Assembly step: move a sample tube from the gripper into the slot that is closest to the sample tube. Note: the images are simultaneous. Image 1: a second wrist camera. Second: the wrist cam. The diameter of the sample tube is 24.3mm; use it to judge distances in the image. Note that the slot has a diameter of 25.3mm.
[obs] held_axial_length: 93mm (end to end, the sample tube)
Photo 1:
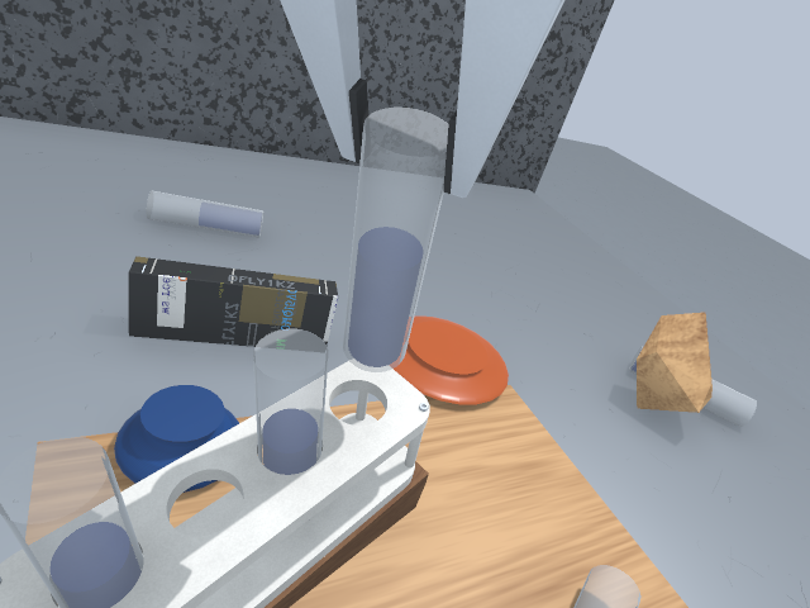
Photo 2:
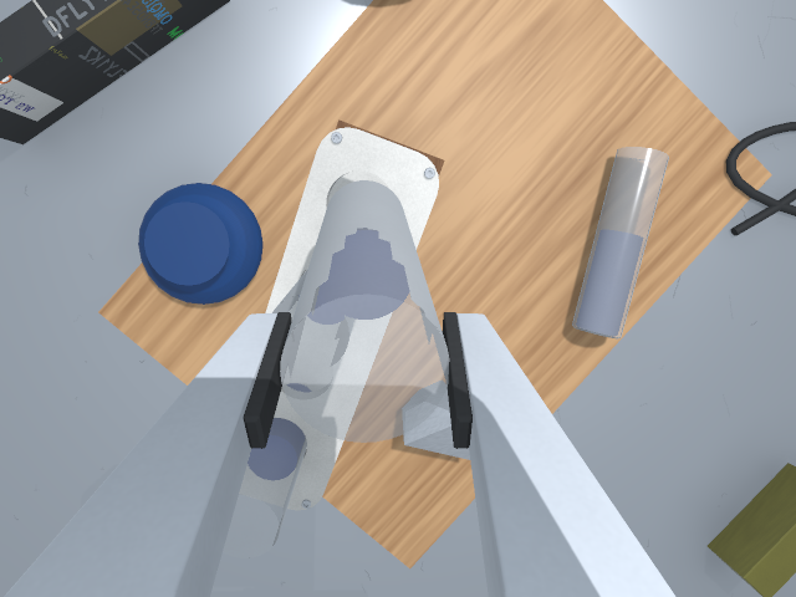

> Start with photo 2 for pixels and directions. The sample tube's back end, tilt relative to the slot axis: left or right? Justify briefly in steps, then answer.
Tip at (365, 219)
50 mm back along its center line: (365, 273)
If it were straight, that would be at (350, 245)
The difference has a component of 13.9 px right
At about 4.6 px/mm, that's 13.9 / 4.6 = 3.0 mm
Its back end leans asin(3.0 / 50) = 3° that way, so its tip points left
So: Right

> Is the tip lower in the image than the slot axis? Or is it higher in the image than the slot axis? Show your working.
Tip at (365, 219), slot at (359, 205)
Gap along the axis ≈ 35.8 mm
Pushed straight in, it lands at (371, 209)
Its miss has a component of 3.7 px toward the bottom of the picture
Scale that way ≈ 2.69 px/mm
Offset = 3.7 / 2.69 = 1.4 mm
So: Lower

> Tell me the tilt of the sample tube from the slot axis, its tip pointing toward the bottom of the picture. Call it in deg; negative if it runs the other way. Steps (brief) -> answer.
Tip at (365, 219)
50 mm back along its center line: (365, 273)
If it were straight, that would be at (350, 245)
The difference has a component of 28.9 px toward the bottom of the picture
At about 4.53 px/mm, that's 28.9 / 4.53 = 6.4 mm
Its back end leans asin(6.4 / 50) = 7° that way, so its tip points toward the top of the picture
So: -7
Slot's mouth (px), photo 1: (358, 401)
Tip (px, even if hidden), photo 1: (374, 348)
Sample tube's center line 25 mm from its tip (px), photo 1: (381, 304)
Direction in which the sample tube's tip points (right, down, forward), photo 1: [-0.14, 0.68, 0.72]
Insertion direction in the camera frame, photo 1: [-0.14, 0.77, 0.62]
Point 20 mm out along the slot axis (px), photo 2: (355, 210)
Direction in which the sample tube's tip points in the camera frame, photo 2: [-0.06, -0.37, 0.93]
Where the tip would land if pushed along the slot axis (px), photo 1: (365, 407)

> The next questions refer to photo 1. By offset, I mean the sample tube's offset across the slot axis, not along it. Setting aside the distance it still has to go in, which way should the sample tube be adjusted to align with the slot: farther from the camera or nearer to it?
Farther

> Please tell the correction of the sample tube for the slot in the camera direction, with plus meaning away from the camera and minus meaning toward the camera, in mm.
+2.8 mm

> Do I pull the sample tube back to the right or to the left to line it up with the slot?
left

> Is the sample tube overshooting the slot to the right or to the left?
right
